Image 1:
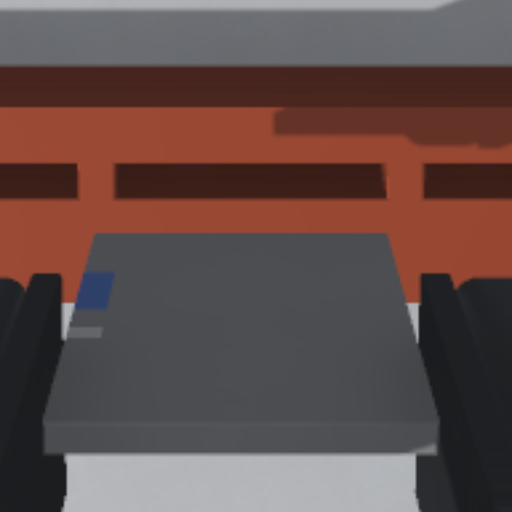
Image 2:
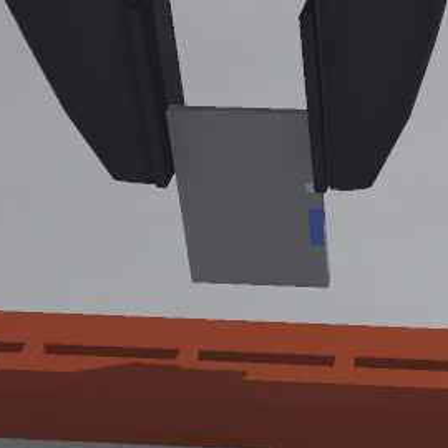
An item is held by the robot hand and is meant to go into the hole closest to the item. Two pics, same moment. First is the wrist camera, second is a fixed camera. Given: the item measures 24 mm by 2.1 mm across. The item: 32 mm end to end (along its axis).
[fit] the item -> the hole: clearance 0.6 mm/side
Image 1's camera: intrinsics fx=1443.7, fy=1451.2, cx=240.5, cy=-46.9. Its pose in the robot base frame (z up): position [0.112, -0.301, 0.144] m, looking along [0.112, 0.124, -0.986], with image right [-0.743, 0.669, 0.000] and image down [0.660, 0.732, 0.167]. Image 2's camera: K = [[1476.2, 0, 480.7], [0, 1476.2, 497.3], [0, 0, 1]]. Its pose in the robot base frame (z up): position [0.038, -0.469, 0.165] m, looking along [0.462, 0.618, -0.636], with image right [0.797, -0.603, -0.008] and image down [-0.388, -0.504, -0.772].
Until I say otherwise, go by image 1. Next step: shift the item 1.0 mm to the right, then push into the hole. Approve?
Yes. It's already straight, so go ahead.
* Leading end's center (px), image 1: [240, 245]
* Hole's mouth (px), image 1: [251, 181]
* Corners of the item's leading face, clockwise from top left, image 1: [94, 232], [387, 232], [386, 257], [95, 257]
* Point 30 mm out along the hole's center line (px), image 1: [254, 315]
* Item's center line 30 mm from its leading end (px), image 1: [240, 423]
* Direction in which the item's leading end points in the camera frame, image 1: [0.00, -0.17, 0.99]
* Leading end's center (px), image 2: [261, 282]
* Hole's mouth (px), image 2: [264, 357]
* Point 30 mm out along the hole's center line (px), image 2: [246, 208]
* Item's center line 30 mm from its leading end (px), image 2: [242, 121]
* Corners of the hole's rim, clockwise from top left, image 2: [198, 349], [335, 355], [332, 365], [193, 359]
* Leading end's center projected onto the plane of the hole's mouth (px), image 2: [270, 357]
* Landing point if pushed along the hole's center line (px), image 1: [240, 183]
